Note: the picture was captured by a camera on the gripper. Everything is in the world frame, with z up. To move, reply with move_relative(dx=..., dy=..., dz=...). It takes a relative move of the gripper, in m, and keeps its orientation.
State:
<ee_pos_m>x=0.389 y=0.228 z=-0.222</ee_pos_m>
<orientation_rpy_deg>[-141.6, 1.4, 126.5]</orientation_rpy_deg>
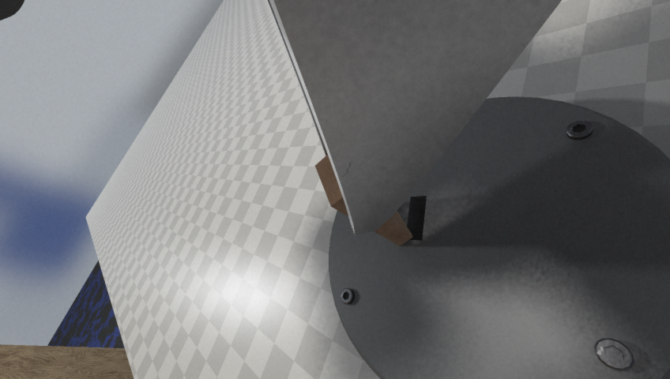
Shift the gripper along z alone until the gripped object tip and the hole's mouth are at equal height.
move_relative(dx=0.000, dy=0.000, dz=0.000)
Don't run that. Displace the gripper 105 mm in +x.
move_relative(dx=0.105, dy=0.000, dz=0.000)
